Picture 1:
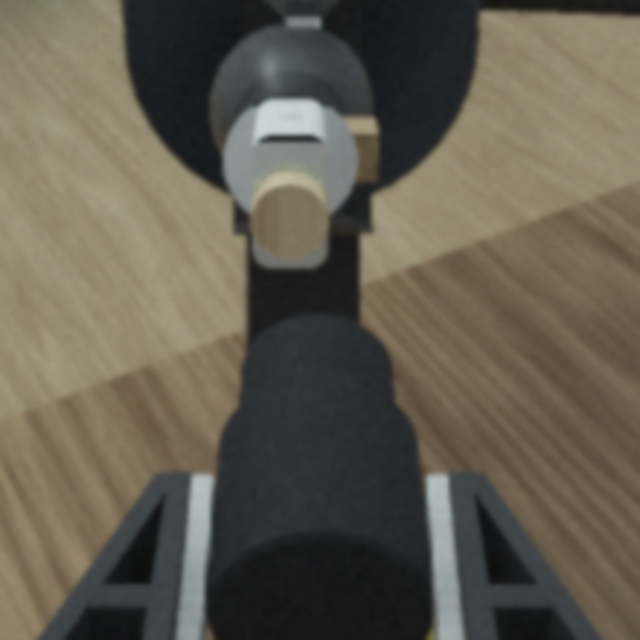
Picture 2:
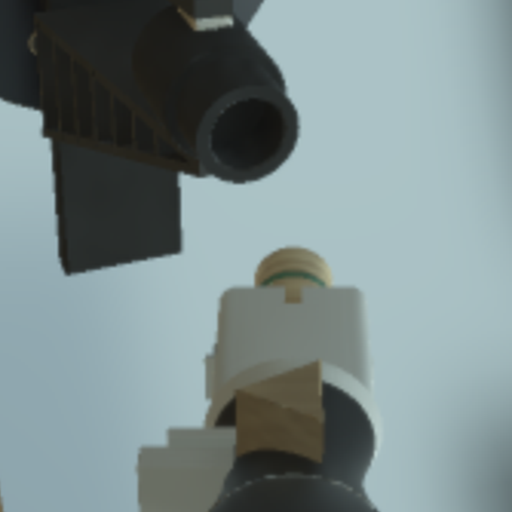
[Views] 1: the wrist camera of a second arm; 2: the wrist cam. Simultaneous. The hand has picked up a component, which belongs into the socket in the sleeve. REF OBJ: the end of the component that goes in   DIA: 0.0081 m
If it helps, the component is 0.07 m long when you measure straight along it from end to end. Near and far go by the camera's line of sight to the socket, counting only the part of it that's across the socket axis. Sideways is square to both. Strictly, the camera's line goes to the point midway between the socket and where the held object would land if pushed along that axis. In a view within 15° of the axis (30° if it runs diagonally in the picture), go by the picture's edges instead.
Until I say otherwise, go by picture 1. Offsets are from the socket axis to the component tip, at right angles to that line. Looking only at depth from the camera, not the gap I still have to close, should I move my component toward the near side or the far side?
Toward the near side.
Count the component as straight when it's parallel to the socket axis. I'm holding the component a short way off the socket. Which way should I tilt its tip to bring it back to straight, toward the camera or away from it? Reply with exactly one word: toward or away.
away
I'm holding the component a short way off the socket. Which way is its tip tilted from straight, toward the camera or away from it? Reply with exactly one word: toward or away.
toward
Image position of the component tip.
(289, 220)
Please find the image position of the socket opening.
(317, 375)
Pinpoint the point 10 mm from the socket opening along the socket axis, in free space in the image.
(315, 297)
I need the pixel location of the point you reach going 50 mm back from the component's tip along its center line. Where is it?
(291, 113)
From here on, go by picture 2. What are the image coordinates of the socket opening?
(248, 134)
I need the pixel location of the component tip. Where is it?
(293, 278)
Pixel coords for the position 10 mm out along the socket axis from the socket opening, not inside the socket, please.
(276, 174)
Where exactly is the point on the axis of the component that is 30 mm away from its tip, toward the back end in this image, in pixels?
(293, 473)
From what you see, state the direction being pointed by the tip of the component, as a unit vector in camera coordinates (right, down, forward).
[-0.02, -0.40, 0.91]
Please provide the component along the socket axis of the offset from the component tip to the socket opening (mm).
27.1 mm
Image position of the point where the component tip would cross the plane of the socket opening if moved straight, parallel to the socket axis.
(214, 159)
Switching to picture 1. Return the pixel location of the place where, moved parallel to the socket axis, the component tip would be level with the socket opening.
(288, 414)
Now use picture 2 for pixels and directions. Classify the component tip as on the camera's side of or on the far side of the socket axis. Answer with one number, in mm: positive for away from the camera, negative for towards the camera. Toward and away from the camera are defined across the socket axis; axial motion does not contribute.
0.0
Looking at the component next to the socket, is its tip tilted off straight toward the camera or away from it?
Its tip is tilted off away from the camera.
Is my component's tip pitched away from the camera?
Yes.
